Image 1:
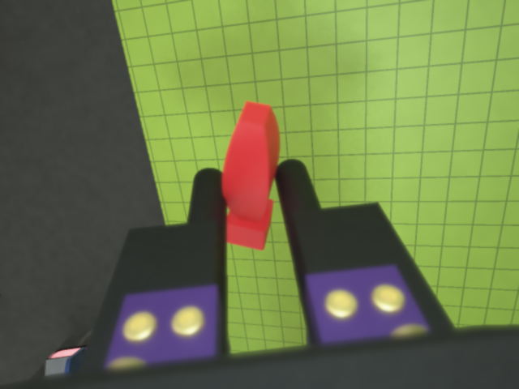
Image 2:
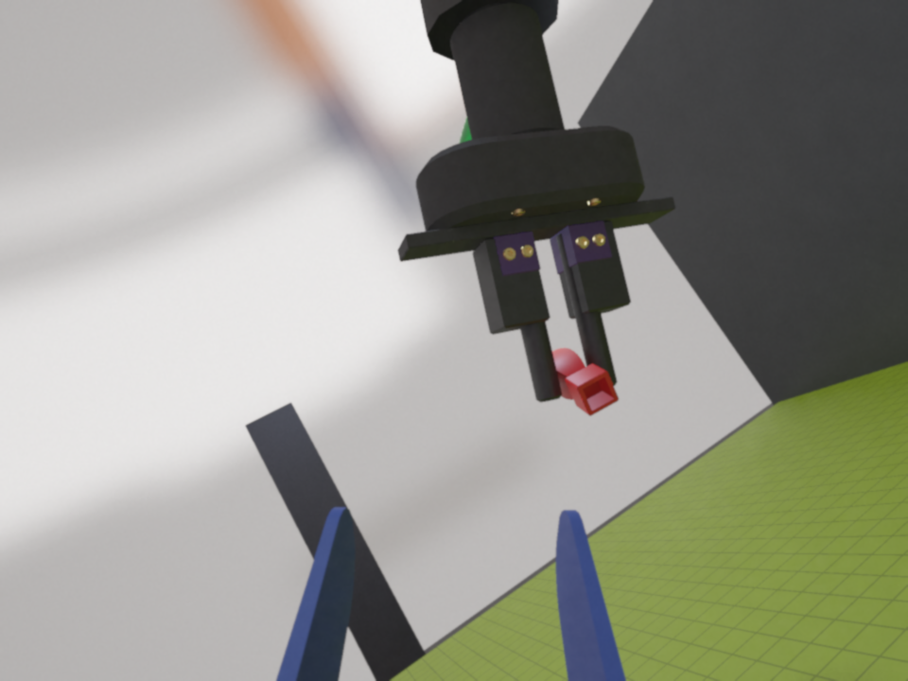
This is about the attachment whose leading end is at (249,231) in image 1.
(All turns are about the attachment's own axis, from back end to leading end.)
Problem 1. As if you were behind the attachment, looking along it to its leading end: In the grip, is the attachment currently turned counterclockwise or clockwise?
clockwise

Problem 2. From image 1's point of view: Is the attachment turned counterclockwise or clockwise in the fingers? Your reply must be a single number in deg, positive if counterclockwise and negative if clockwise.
-19

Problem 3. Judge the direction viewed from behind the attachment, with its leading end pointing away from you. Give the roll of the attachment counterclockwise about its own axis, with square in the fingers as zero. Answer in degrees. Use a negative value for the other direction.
-19

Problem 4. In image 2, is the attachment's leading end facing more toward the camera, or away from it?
toward

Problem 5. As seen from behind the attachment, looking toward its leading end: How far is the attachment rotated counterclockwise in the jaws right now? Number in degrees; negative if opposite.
-19
